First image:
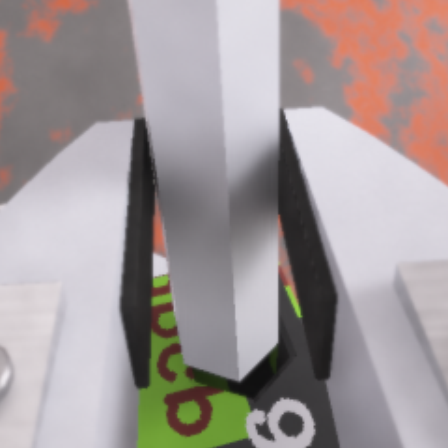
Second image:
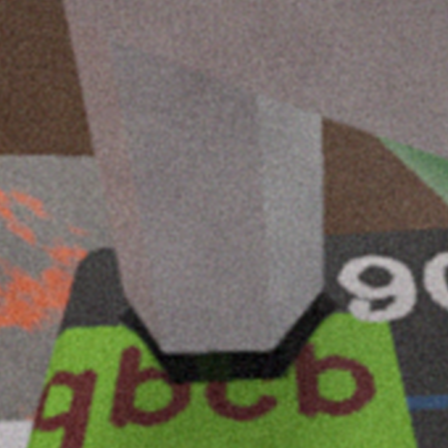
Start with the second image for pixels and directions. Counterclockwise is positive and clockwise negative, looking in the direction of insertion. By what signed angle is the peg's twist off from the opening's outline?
-2.1°
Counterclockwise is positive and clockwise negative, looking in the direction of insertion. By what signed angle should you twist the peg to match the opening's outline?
+2.1°
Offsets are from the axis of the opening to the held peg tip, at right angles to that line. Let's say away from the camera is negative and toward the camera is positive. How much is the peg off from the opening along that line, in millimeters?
+1.6 mm
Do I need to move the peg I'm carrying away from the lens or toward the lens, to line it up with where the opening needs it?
I need to move it away from the lens.
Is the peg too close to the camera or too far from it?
Too close
